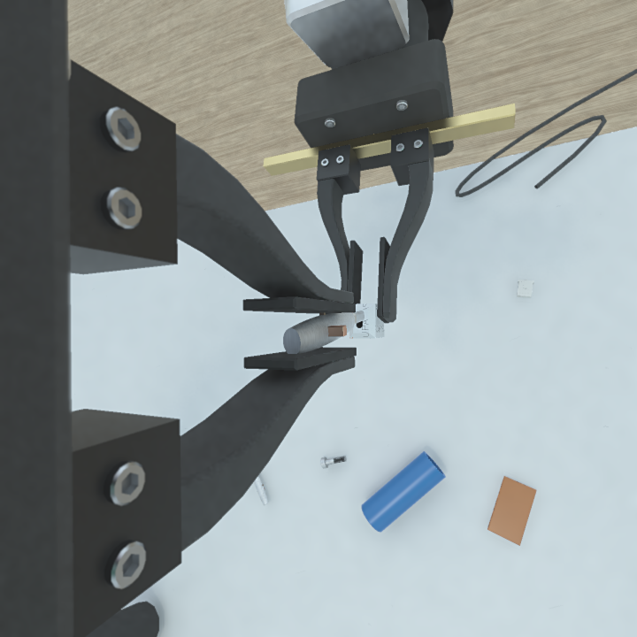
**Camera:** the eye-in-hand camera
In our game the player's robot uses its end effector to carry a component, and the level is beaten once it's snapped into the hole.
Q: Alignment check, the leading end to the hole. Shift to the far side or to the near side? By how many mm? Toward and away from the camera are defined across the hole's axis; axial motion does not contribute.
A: far side, 8.6 mm
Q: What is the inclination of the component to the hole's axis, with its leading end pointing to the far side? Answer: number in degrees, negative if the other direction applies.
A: +0.4
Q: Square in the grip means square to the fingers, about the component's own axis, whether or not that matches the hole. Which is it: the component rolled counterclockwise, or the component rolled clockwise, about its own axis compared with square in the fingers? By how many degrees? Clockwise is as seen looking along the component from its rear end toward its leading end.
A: Unclear from this view: probably between 8.0° clockwise and 20.0° counterclockwise. A closer look or another angle would help.
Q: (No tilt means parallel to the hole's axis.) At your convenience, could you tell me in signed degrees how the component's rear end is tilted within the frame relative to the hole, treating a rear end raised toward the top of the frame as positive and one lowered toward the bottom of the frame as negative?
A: -7.2°
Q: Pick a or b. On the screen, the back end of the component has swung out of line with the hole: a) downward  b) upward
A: a
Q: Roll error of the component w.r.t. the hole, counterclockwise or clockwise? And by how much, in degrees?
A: Can't tell exactly from this view: somewhere between 19.0° clockwise and 9.0° counterclockwise. I'd look again from closer, or from another side.
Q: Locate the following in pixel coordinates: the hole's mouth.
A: [359, 323]
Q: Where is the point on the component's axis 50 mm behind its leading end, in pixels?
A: [300, 338]
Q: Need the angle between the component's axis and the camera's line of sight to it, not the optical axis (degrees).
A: 18.3°
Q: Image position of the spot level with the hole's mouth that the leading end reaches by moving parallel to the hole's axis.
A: [379, 316]
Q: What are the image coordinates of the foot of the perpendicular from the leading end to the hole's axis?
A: [338, 323]
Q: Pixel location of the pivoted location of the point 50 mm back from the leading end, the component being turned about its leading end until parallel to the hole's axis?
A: [298, 312]
